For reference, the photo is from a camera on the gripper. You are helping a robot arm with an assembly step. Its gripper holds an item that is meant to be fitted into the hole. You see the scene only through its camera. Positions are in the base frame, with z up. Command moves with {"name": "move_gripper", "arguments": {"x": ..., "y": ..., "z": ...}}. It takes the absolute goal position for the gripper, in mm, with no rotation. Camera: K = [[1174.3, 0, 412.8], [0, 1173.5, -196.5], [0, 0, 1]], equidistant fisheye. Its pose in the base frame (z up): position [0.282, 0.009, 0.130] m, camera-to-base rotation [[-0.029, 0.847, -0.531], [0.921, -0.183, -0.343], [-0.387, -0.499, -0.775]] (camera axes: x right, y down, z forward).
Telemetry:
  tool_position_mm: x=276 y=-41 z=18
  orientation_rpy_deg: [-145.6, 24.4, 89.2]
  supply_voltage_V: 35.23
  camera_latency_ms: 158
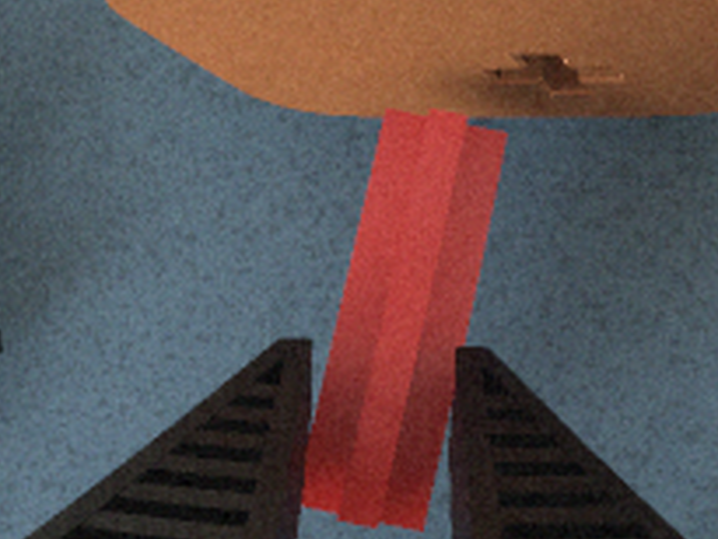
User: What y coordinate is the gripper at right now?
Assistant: -41 mm
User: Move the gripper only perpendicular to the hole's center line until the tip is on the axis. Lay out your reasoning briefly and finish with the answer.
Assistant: Now at x=276 y=-41 z=18
Move by x=1 y=11 z=1
x: 276 + 1 = 277
y: -41 + 11 = -30
z: 18 + 1 = 19
So: {"name": "move_gripper", "arguments": {"x": 277, "y": -30, "z": 19}}
